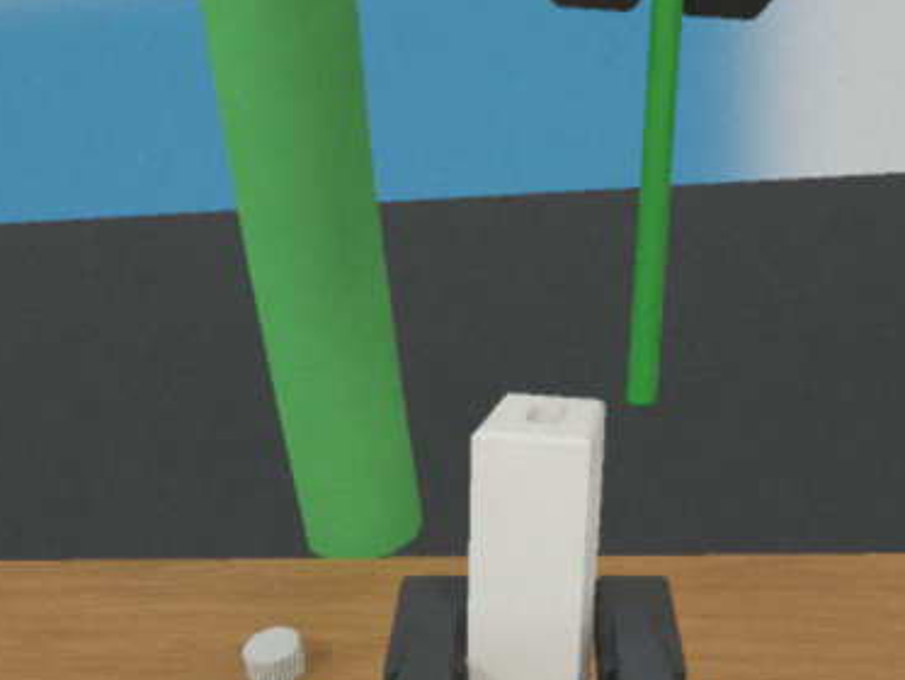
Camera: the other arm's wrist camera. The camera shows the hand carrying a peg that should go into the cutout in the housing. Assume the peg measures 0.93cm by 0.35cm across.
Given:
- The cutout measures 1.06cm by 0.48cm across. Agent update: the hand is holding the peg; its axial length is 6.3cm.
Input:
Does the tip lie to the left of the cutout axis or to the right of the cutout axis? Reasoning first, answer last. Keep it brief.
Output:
Tip at (642, 398), cutout at (547, 413)
Gap along the axis ≈ 2.1 mm
Pushed straight in, it lands at (641, 413)
Its miss has a component of 93.7 px right
Scale that way ≈ 7.77 px/mm
Offset = 93.7 / 7.77 = 12.1 mm
Final answer: right
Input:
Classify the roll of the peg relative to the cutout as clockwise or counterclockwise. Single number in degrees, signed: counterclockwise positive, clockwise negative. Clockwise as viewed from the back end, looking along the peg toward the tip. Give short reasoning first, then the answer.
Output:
Across its tip, its midline runs from (628, 397) to (655, 399)
Matched to the cutout, that would run from (628, 397) to (655, 399)
So it's rolled about 0°
Final answer: 0
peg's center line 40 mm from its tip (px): (663, 71)
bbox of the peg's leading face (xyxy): [627, 390, 656, 406]
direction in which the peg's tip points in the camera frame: [-0.04, 0.97, 0.24]
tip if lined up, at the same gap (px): (547, 397)
